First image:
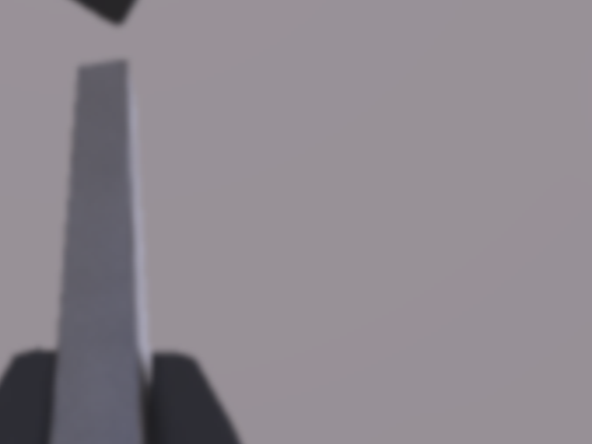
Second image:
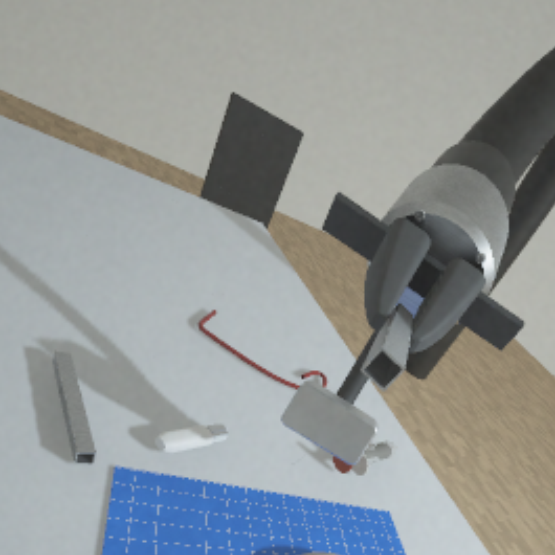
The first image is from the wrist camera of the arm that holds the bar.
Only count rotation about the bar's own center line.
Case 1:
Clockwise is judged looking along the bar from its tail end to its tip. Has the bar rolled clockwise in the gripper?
no

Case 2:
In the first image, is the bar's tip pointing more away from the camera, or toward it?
away
